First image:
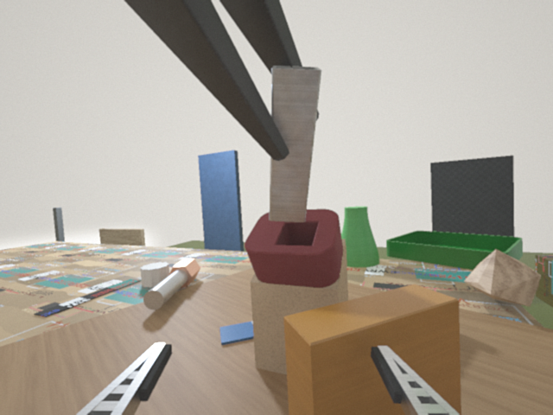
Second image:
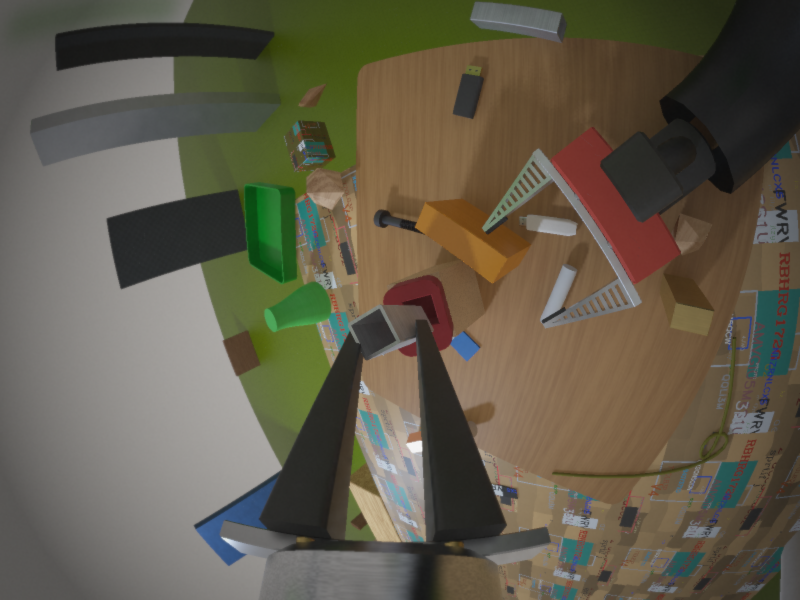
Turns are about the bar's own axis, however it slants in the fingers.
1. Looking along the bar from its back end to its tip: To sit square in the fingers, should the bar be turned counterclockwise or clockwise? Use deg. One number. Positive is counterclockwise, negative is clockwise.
-29
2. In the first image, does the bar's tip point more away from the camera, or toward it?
away
